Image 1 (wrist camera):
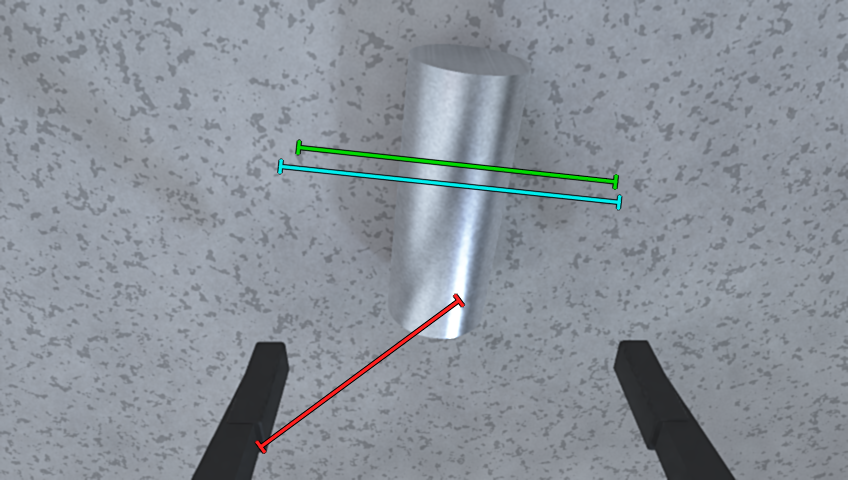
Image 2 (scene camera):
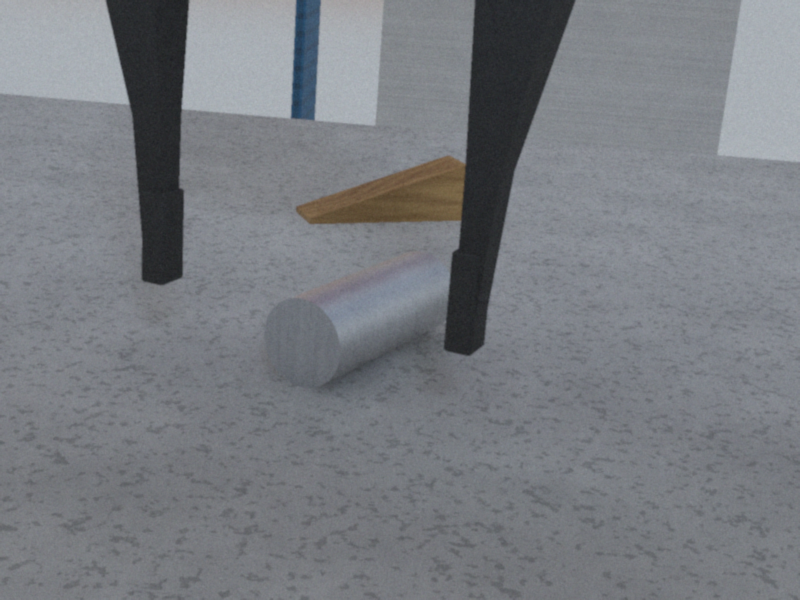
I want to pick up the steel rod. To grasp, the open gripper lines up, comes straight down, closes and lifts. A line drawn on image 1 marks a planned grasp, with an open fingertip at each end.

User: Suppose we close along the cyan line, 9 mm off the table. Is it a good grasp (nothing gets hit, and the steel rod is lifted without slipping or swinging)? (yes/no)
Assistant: yes

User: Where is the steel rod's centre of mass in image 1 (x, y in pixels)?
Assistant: [450, 198]
